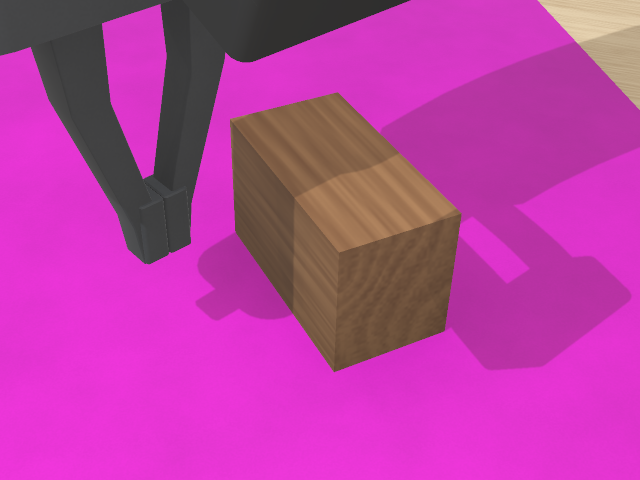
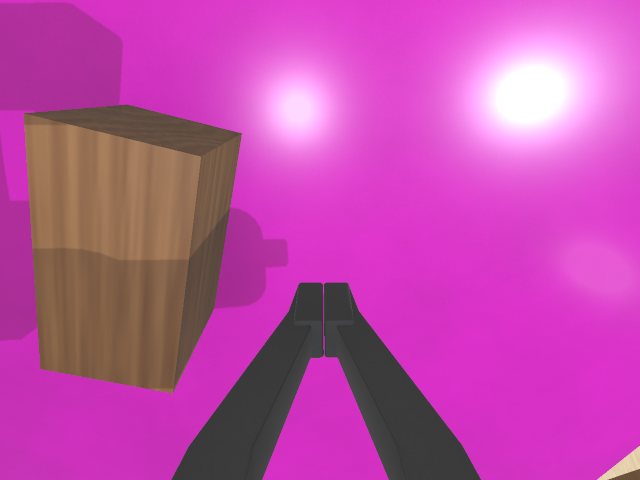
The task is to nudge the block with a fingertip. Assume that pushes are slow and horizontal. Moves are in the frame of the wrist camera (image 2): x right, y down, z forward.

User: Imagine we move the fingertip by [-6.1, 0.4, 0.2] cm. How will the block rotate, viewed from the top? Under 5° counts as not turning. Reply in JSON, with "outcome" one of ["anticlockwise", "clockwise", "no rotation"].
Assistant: {"outcome": "clockwise"}

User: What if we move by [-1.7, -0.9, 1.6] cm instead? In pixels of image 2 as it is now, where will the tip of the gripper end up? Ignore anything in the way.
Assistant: [280, 270]
